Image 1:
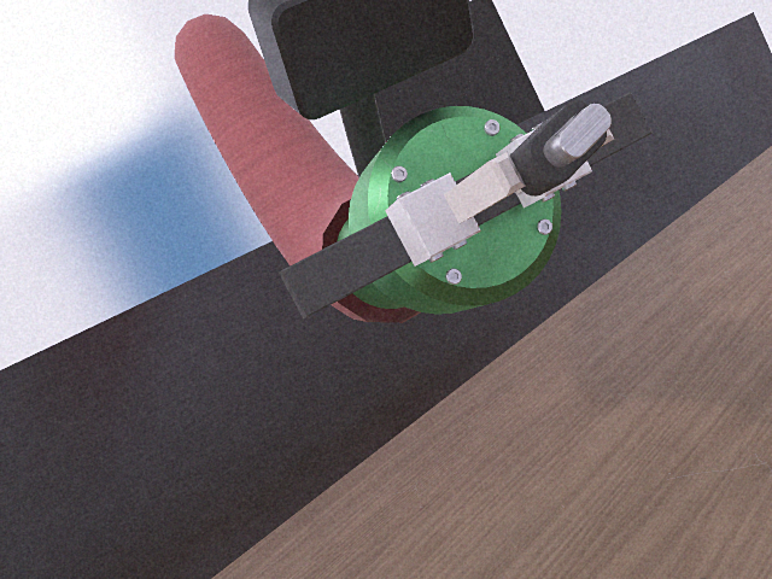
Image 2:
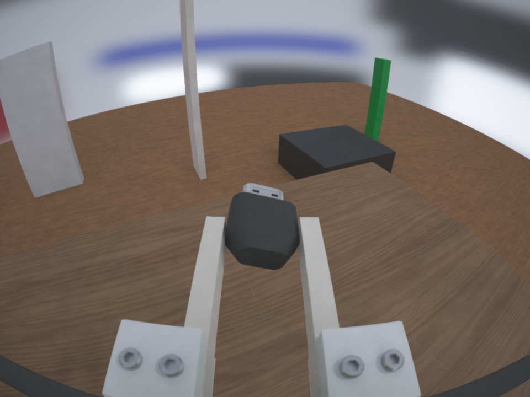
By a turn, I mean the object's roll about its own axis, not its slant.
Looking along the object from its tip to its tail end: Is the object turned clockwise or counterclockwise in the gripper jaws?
counterclockwise

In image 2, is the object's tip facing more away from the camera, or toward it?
away

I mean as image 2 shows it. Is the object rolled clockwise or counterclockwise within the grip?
clockwise

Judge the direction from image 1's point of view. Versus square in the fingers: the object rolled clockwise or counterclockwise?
counterclockwise
